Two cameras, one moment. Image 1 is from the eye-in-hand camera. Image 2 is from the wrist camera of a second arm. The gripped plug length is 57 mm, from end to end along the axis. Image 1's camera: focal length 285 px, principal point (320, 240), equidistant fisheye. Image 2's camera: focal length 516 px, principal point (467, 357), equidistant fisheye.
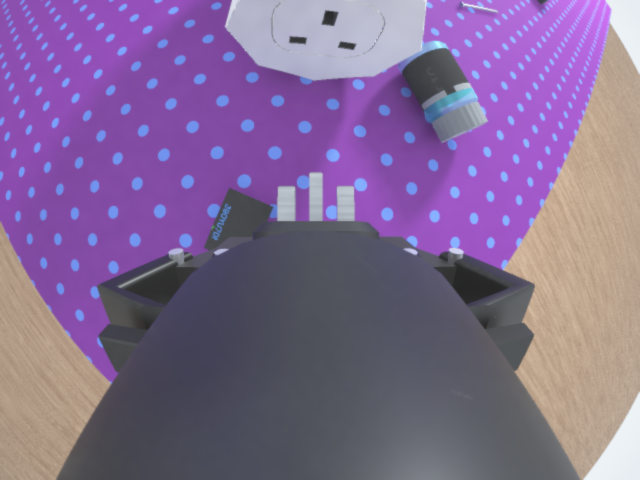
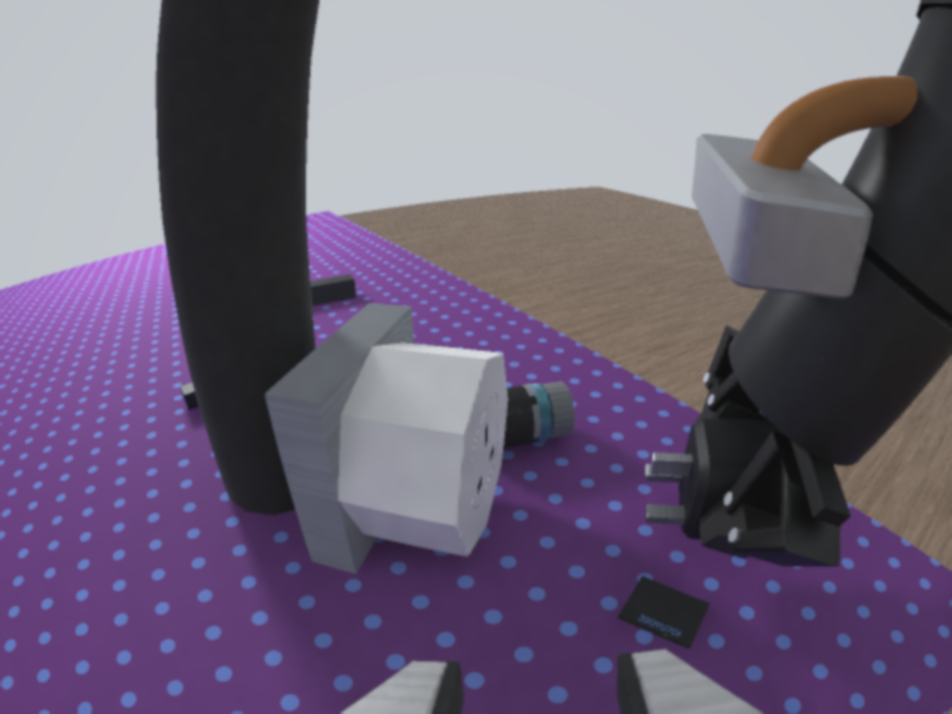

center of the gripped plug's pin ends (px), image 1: (315, 180)
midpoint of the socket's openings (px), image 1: (326, 29)
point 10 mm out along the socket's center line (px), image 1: (326, 47)
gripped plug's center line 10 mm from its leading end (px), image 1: (315, 209)
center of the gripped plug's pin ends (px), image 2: (649, 476)
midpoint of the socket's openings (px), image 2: (486, 450)
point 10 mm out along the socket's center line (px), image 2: (510, 454)
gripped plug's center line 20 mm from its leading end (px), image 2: (698, 479)
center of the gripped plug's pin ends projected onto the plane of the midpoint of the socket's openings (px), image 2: (484, 455)
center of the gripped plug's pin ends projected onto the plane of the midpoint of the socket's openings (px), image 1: (320, 30)

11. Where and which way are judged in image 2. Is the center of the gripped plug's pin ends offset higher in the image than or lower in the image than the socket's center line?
lower

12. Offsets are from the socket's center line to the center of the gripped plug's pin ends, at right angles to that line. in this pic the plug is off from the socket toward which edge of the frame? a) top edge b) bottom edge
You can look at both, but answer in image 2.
b

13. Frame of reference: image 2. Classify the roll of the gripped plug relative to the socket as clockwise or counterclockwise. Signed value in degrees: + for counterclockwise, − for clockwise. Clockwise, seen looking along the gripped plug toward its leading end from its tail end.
8.1

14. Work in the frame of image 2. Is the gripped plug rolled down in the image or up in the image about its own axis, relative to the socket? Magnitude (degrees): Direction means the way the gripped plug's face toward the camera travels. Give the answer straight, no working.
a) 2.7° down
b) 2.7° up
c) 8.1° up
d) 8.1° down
d

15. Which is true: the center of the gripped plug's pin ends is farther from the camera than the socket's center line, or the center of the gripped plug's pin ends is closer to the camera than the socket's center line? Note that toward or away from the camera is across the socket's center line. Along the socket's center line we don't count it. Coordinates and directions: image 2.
closer

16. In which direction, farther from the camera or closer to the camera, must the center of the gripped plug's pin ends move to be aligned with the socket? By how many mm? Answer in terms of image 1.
0.5 mm closer
